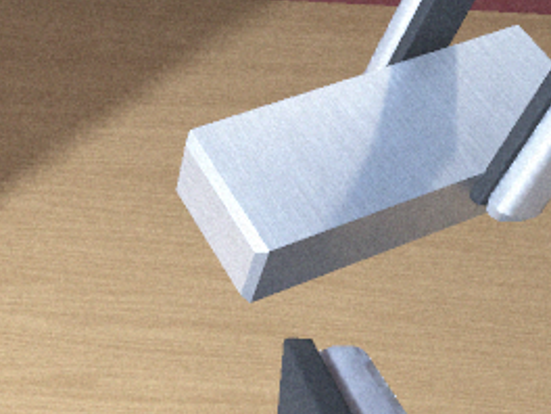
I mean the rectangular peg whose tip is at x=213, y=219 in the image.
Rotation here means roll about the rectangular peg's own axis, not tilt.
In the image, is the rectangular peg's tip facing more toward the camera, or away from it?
Toward

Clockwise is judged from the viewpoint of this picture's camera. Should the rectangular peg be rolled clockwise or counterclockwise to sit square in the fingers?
Counterclockwise
